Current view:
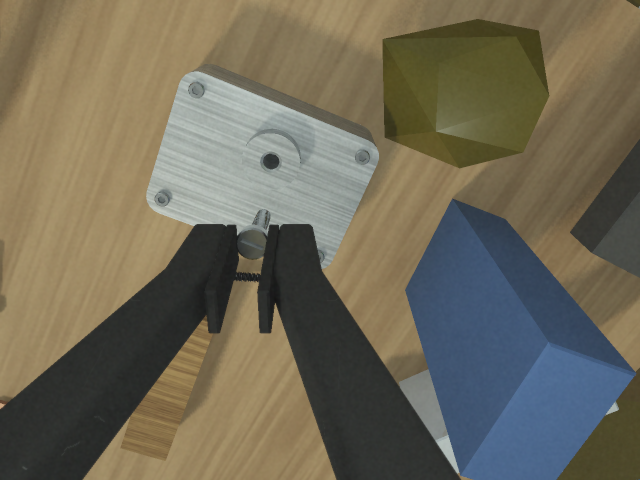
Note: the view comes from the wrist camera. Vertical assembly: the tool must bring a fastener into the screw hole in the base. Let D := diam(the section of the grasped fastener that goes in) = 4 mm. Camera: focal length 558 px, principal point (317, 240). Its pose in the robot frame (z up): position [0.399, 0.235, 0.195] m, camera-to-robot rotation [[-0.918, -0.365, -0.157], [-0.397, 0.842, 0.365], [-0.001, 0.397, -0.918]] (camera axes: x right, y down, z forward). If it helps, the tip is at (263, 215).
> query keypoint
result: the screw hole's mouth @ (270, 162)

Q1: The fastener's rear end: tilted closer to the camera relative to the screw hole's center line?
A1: Yes
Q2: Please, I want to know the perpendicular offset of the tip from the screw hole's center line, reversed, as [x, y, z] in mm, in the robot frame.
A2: [3.1, -8.5, 0.0]
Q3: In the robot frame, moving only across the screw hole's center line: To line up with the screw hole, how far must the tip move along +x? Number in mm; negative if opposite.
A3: 3.1
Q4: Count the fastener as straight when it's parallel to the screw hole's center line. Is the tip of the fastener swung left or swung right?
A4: It's swung right.
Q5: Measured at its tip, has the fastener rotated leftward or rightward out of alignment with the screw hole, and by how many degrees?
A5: Rightward, 2°
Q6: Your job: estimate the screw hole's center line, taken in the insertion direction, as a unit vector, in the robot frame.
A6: [0.00, 0.00, -1.00]
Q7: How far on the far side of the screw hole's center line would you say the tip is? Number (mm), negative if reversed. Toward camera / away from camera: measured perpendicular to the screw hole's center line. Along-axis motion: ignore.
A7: 8.8
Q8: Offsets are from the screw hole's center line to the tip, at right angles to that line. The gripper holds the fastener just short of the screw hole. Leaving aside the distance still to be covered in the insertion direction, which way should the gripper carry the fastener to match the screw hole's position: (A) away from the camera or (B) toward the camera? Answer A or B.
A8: B
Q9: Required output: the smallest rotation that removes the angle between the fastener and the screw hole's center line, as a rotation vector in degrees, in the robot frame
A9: [-8, -3, 0]
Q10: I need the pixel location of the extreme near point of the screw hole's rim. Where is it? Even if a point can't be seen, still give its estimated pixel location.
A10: (273, 154)
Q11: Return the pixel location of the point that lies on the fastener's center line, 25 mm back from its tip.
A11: (254, 239)
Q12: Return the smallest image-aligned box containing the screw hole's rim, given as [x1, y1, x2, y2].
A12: [262, 154, 279, 170]
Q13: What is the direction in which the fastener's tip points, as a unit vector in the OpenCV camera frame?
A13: [0.00, -0.26, 0.97]
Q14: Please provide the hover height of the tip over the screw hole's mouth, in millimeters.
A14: 22.6 mm
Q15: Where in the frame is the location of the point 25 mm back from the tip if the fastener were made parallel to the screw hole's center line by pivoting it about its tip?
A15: (254, 253)
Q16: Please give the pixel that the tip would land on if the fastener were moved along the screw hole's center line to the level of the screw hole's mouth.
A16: (270, 190)
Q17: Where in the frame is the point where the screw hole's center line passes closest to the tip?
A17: (264, 184)
